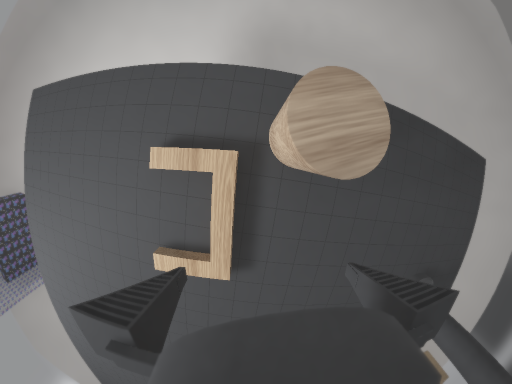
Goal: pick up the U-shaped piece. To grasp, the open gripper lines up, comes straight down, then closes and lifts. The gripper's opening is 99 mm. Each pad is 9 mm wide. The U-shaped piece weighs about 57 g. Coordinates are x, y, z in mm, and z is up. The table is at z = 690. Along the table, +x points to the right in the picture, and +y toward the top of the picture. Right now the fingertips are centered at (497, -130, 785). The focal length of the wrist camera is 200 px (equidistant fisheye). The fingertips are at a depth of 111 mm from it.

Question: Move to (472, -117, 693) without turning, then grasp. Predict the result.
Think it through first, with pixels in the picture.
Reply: Open fingertips: (188, 212) and (285, 212)
Their height above the table: 3 mm
Way in: clear.
The fingers overlap it by 15 mm from their tips.
Width at the pads: 20 mm
Once gripped, the pads press on it head-on.
Weight: about 57 g
Center of mass: (201, 216), 22 mm horizontally from the middle of where it's gripped
The pads can hold that.
Answer: It's held firmly, and lifts cleanly.
